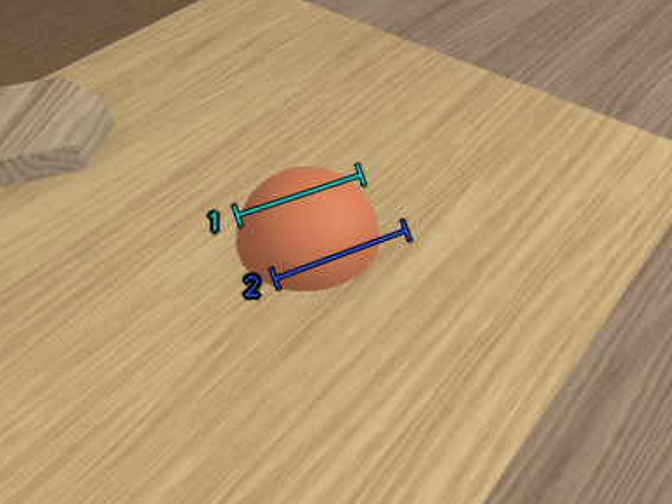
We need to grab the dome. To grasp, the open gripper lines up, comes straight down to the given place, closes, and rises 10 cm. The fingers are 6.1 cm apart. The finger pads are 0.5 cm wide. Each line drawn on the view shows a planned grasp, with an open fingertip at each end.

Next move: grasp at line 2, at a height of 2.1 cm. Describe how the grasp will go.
The fingers miss it, and close on air.
